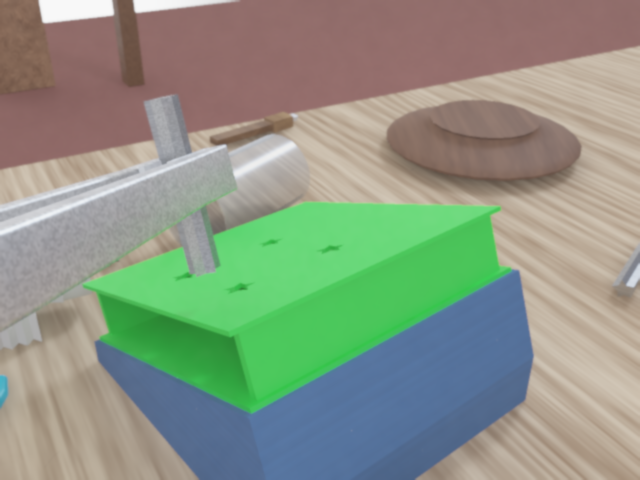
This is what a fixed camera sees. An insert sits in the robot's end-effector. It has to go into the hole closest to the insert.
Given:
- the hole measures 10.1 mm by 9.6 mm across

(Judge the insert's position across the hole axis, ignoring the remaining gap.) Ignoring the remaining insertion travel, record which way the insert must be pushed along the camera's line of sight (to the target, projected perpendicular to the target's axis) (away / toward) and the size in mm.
Away, 8.0 mm
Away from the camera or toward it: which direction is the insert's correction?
Away from the camera.
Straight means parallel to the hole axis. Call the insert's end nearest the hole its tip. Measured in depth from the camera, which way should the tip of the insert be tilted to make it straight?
Toward the camera
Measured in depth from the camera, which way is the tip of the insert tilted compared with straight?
Away from the camera
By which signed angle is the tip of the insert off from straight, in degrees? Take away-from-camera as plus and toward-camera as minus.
+2°
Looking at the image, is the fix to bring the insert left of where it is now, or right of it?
The fix is to bring it right.
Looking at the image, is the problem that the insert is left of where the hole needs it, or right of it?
It's left of it.
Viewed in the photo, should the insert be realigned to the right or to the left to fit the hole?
Right
